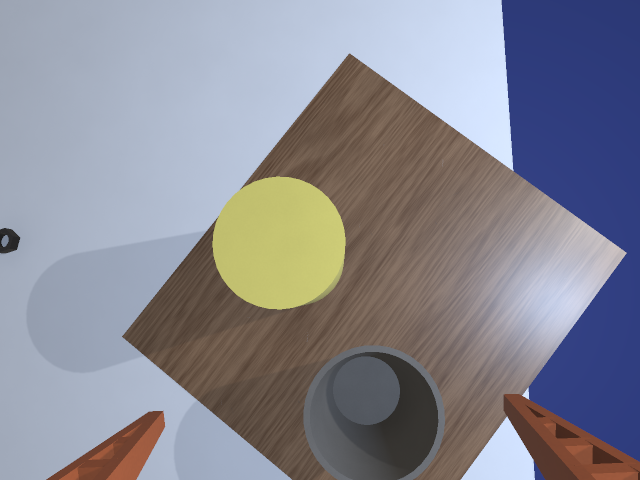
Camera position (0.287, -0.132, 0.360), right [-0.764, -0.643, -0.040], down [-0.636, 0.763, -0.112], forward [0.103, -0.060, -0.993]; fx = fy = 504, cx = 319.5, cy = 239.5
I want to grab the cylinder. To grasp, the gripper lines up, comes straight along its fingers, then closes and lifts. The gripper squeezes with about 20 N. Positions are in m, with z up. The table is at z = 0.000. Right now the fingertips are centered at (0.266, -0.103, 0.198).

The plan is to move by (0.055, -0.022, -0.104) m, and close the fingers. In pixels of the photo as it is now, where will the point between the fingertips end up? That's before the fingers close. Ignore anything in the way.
(282, 264)

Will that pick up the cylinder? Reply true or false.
true
